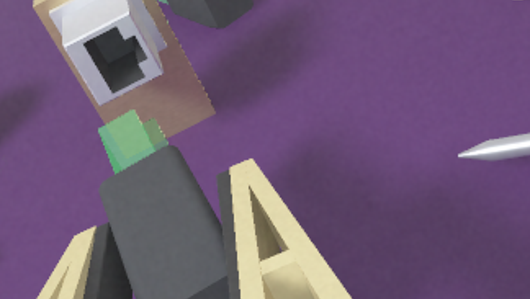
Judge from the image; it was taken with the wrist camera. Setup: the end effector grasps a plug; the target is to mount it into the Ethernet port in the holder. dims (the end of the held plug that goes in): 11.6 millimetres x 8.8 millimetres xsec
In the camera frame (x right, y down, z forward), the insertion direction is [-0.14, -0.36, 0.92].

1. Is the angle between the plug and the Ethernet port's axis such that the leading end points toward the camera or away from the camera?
Toward

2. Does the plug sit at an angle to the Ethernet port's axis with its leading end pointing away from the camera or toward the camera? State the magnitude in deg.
Toward, 2°

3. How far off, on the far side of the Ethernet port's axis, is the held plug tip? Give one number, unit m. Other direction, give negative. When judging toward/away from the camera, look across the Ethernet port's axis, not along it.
0.004

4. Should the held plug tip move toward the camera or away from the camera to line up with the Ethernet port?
Toward

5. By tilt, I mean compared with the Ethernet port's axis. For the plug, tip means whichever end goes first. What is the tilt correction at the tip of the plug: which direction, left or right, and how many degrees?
Right, 7°

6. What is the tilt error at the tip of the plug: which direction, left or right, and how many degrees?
Left, 7°

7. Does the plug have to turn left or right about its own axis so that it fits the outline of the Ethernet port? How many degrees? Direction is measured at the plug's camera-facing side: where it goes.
Left, 1°
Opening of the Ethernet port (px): x=114, y=60
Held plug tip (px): x=130, y=144
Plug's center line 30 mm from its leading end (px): x=182, y=258
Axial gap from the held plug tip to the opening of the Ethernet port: 0.027 m
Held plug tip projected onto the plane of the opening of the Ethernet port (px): x=118, y=76
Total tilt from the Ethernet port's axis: 8°
